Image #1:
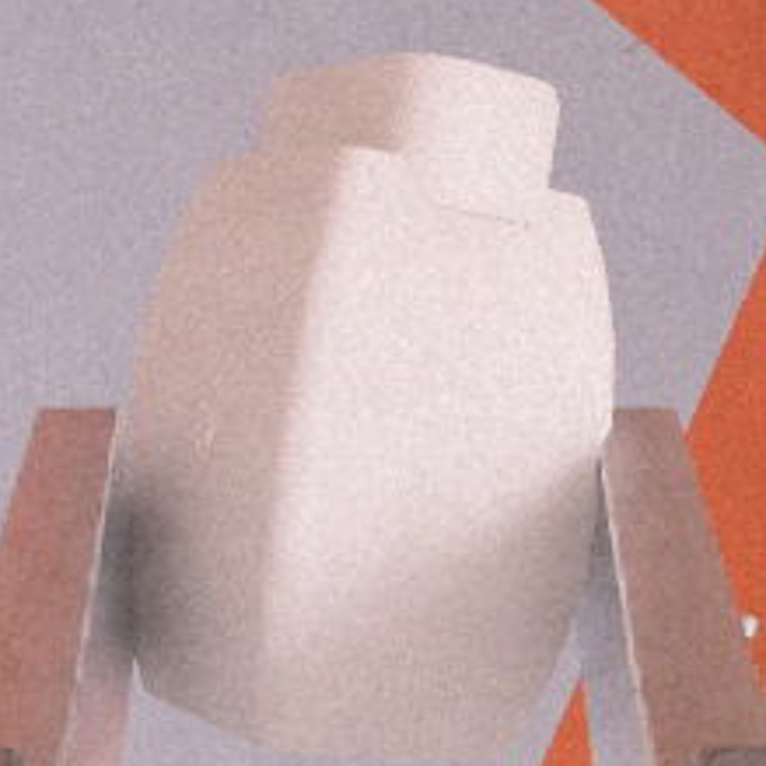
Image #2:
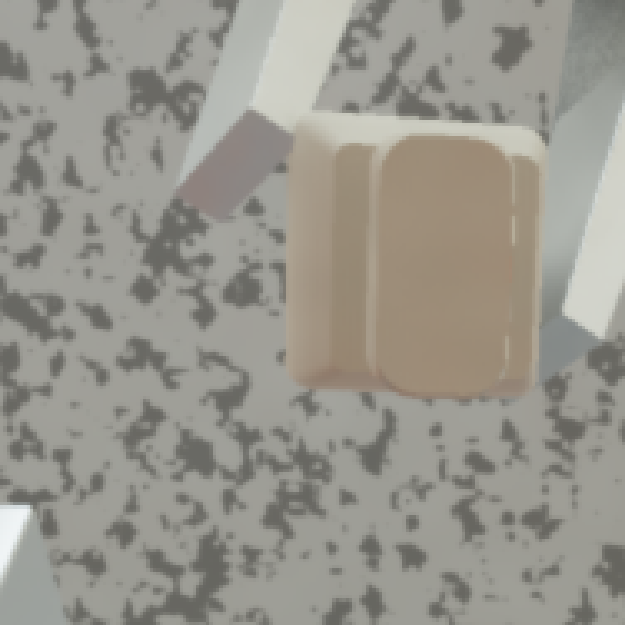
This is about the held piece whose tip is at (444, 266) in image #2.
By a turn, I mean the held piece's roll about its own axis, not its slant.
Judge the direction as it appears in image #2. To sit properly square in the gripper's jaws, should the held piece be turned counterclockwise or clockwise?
clockwise

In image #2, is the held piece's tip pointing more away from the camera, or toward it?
toward

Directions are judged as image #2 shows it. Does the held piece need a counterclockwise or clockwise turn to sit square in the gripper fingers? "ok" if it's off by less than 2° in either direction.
clockwise
